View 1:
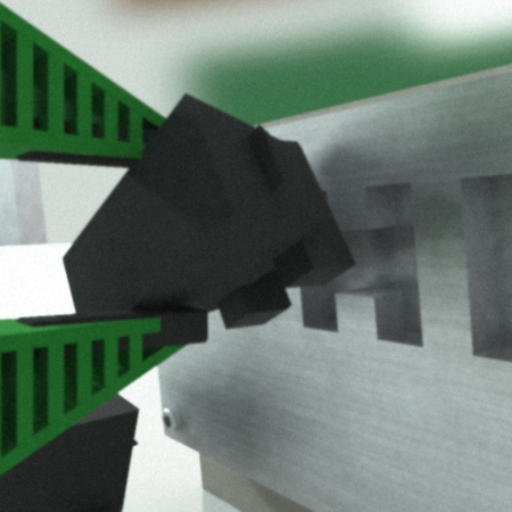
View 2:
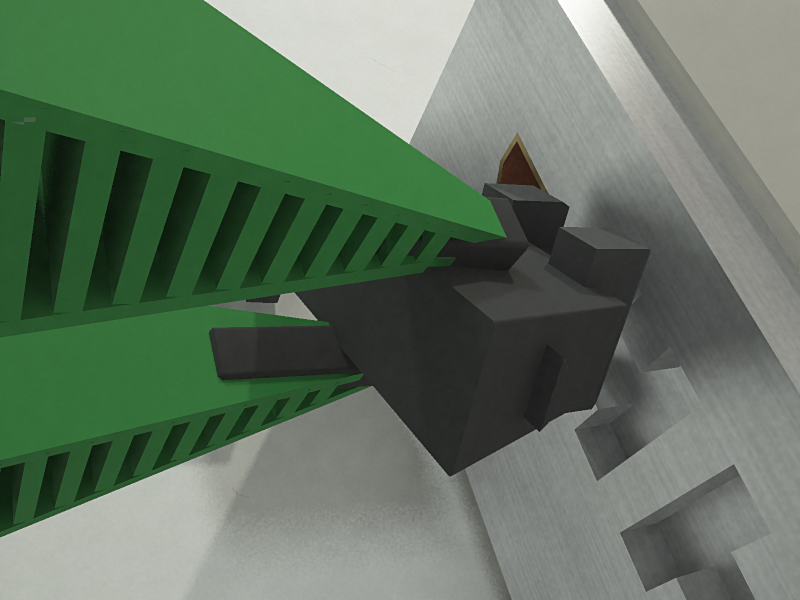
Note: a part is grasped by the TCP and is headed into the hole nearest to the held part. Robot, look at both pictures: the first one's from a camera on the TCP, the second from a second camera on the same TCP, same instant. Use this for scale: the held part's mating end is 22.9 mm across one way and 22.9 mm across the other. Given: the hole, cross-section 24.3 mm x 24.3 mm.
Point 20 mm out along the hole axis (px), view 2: (483, 383)

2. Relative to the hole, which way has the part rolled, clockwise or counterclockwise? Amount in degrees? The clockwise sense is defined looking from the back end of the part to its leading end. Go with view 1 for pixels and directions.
29° counterclockwise
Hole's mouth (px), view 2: (605, 366)
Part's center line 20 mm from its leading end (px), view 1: (190, 238)

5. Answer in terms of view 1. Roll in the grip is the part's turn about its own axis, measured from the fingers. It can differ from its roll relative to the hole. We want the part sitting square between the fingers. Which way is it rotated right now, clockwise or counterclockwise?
Right now it's rotated counterclockwise, by 29°.

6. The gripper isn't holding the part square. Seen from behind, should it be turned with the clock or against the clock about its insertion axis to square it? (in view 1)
It should be turned with the clock.
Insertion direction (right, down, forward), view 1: [0.85, -0.12, 0.51]

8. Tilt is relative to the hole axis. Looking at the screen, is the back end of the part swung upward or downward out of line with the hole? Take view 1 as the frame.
upward

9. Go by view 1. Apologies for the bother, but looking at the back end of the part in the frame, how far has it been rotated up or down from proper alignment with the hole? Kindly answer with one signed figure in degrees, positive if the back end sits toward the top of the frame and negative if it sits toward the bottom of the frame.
+5°

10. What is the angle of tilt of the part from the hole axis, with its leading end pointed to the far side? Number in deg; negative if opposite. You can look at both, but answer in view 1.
2

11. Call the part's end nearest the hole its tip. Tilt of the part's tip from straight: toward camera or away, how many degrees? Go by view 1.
Away, 2°
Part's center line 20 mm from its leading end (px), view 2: (447, 297)
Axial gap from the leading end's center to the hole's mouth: 5 mm

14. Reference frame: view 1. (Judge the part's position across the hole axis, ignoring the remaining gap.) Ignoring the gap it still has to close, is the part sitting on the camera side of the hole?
No
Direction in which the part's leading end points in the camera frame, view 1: [0.84, -0.02, 0.54]
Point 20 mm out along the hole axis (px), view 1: (257, 282)
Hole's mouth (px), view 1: (351, 263)
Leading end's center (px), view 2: (567, 292)
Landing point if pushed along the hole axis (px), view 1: (305, 232)
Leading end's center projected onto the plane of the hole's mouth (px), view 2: (596, 290)
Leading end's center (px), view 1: (284, 236)
